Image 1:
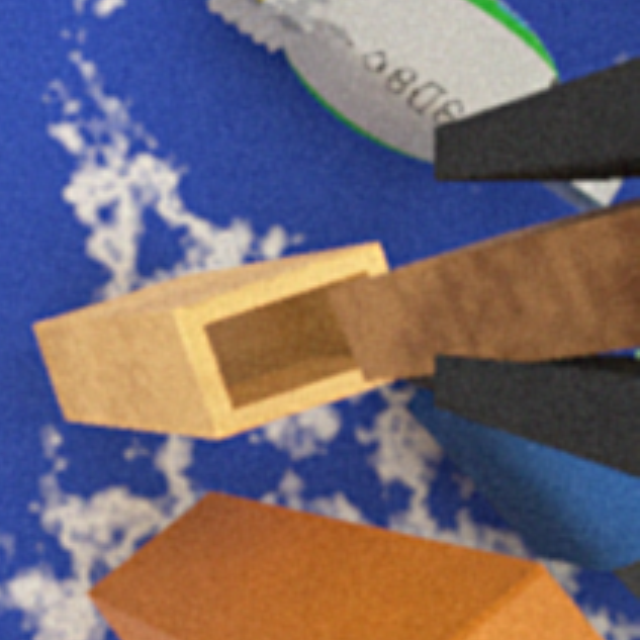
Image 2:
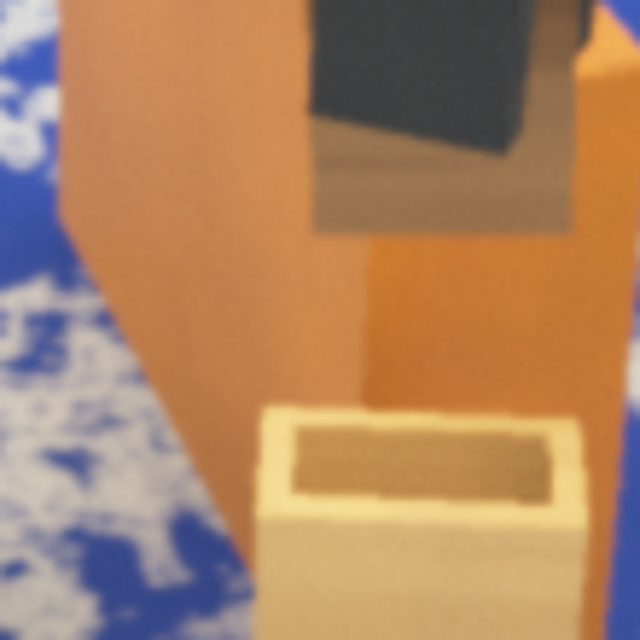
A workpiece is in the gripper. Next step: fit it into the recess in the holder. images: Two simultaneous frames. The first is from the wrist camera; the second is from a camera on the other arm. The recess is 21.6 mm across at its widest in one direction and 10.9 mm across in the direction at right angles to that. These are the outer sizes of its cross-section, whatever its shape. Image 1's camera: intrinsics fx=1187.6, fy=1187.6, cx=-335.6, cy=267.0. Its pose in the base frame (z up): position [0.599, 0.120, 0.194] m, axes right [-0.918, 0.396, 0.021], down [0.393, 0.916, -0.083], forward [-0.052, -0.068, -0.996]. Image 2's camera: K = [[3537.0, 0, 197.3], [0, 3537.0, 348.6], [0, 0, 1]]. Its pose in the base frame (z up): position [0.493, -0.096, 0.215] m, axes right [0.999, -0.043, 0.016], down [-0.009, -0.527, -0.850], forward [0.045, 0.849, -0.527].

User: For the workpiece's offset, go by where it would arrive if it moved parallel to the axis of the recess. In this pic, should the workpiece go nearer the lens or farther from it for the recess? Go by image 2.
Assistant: Farther
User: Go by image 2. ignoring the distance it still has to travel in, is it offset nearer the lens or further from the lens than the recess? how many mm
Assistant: nearer the lens, 2.9 mm
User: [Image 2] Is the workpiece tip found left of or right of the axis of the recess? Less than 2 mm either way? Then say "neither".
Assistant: neither
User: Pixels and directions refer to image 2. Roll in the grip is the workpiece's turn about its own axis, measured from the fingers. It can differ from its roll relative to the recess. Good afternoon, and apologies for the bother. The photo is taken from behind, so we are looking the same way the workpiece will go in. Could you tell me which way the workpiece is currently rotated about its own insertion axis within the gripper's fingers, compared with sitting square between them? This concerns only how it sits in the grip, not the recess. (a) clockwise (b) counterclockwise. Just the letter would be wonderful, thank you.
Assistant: b
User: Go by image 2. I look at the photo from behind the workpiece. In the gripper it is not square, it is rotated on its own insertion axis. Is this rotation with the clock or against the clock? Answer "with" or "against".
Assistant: against
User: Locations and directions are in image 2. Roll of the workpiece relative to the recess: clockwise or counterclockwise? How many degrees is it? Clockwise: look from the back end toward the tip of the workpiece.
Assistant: clockwise, 1°
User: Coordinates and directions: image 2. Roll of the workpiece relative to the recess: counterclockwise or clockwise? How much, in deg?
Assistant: clockwise, 1°
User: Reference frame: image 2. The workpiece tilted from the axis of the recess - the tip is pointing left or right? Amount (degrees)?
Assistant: right, 3°
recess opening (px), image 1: (300,339)
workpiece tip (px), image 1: (437,306)
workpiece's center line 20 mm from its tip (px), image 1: (604,271)
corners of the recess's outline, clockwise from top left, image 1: (201,324), (367,269), (399,355), (233,411)
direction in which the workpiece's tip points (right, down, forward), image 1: [-0.04, 0.18, 0.98]
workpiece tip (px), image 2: (442,203)
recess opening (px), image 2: (422,463)
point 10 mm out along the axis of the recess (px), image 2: (428,362)
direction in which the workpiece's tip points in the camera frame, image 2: [0.04, 0.80, 0.59]
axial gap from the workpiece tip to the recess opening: 26.6 mm
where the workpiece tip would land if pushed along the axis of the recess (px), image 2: (425,483)
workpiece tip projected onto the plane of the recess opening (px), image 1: (290,317)
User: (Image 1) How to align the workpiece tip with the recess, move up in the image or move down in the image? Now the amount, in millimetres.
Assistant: down, 2.7 mm
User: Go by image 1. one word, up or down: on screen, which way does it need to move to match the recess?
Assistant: down
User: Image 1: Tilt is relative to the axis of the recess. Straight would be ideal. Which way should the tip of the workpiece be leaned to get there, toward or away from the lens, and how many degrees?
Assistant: Away from the lens, 2°
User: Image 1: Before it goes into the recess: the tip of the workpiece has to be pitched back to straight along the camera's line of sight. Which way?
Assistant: Away from the lens
